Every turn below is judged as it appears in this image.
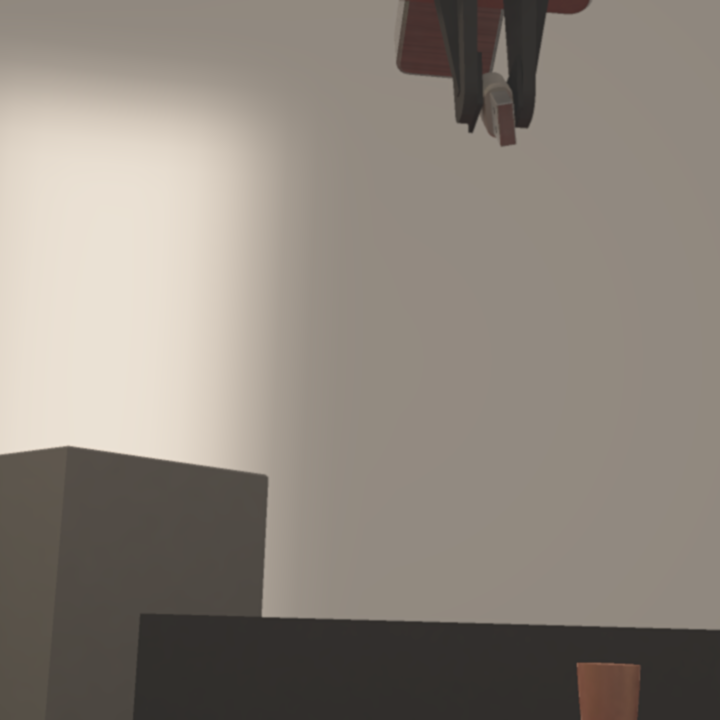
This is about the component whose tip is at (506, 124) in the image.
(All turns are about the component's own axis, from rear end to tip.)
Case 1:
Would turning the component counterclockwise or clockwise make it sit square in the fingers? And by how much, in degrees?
14° clockwise
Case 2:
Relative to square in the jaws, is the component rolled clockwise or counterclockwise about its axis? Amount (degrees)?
14° counterclockwise
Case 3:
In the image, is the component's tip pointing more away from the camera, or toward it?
Toward
